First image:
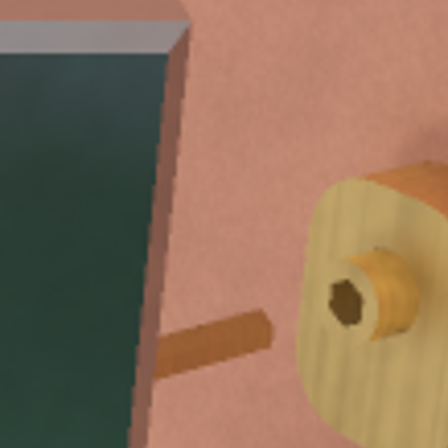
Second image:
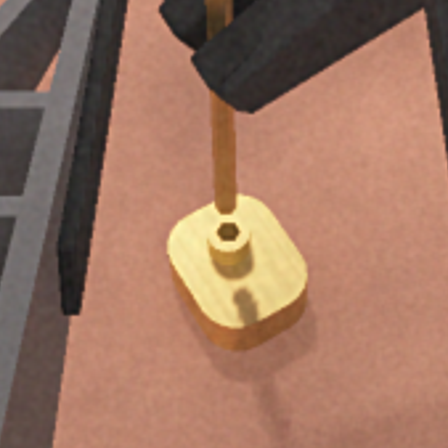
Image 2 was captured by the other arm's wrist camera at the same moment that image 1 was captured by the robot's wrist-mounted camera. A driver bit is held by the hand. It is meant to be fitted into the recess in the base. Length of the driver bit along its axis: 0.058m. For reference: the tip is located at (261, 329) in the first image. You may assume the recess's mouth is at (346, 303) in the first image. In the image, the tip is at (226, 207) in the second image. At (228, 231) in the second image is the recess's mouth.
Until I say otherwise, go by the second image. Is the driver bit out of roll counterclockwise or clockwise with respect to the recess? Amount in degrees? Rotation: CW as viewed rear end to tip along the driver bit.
Hard to tell from this view: probably between 8 deg clockwise and 20 deg counterclockwise. A closer look or another angle would help.
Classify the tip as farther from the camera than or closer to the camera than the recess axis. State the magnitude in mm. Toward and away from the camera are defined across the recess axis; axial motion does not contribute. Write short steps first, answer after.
The second image: tip at (226, 207), recess at (228, 231)
The first image: tip at (261, 329), recess at (346, 303)
Let g be the gap along the axis, d the offset away from the second image's camera, and s the offset to the right in the second image
s ≈ -0.1 mm
In the second image it looks 3.9 mm out along the axis: 0.52 g + 0.85 d = 3.9
In the first image it looks 6.9 mm out along the axis: 0.76 g - 0.55 d - 0.35 s = 6.9
Solving: g = 8.6 mm, d = -0.7 mm
Answer: 0.7 mm closer
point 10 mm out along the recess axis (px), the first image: (251, 328)
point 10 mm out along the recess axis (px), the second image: (226, 199)
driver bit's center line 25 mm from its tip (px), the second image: (222, 117)
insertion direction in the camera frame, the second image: [0.02, 0.71, 0.71]
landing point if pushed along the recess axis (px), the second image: (227, 235)
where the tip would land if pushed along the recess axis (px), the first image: (342, 307)
